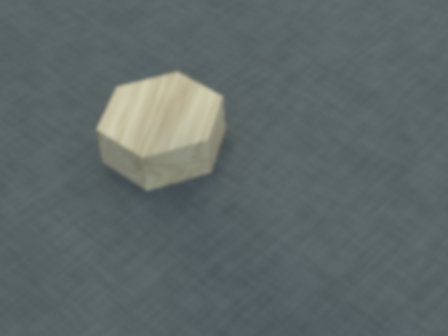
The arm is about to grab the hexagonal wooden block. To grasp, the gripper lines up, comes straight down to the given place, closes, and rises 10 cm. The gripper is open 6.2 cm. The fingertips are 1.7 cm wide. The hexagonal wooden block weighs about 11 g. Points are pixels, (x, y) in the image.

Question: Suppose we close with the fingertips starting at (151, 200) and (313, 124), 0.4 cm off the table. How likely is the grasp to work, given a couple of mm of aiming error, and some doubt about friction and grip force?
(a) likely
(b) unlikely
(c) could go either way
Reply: b
